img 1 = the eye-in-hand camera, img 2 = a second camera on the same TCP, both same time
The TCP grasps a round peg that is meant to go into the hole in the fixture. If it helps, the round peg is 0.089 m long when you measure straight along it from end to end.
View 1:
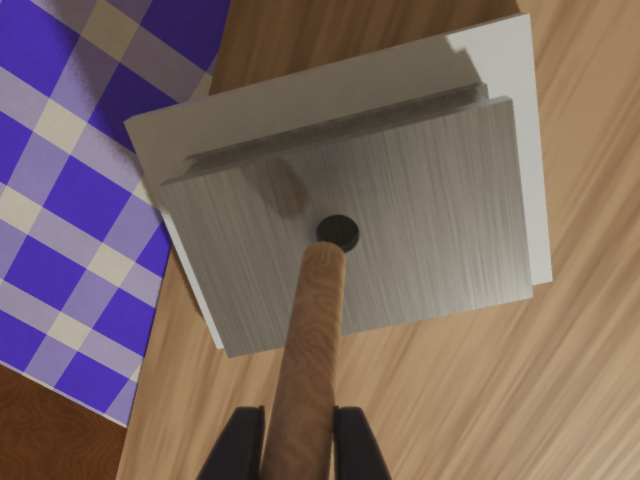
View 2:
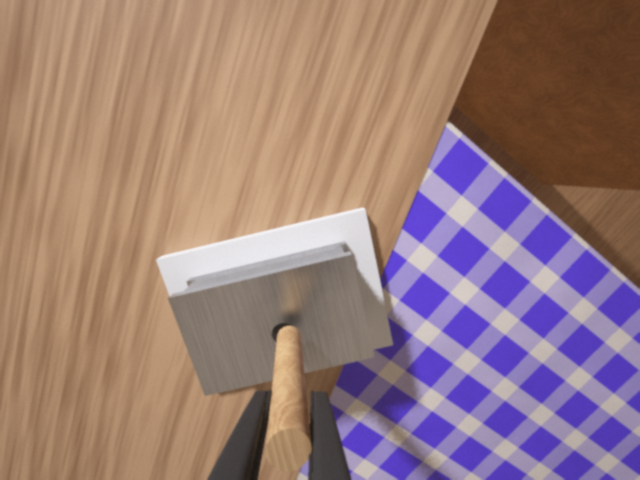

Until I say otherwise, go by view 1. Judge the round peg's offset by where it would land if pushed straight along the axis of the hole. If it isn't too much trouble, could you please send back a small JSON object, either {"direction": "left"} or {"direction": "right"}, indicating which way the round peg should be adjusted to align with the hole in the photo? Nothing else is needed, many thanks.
{"direction": "right"}
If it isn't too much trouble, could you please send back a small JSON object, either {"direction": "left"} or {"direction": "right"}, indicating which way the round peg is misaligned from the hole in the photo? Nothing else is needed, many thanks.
{"direction": "left"}
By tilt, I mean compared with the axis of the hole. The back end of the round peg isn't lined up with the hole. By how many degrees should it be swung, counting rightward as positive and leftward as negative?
+4°
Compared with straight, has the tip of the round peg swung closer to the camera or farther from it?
closer
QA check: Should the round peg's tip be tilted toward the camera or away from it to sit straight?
The tip should be tilted 8° away from the camera.
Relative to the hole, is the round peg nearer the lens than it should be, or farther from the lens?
Farther
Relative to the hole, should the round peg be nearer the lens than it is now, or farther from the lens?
Nearer
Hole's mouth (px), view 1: [337, 234]
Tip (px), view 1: [324, 259]
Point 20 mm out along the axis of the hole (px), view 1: [338, 261]
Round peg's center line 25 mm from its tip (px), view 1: [317, 310]
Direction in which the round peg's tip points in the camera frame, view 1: [0.09, -0.55, 0.83]
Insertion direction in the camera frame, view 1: [0.02, -0.42, 0.91]
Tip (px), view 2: [289, 337]
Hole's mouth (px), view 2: [283, 333]
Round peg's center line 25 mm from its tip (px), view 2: [289, 356]
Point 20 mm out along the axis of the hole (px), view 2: [280, 351]
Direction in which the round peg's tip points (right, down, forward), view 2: [-0.10, -0.08, 0.99]
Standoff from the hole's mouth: 11 mm
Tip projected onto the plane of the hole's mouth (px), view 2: [290, 328]
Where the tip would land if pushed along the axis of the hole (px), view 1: [324, 245]
